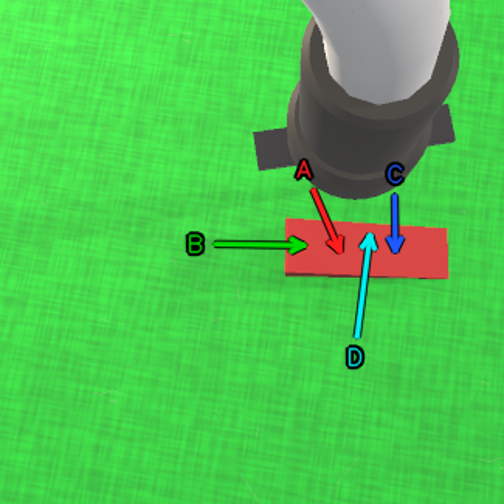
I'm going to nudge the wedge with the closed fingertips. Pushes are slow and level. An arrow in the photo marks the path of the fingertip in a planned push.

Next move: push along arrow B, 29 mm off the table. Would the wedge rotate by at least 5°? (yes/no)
no
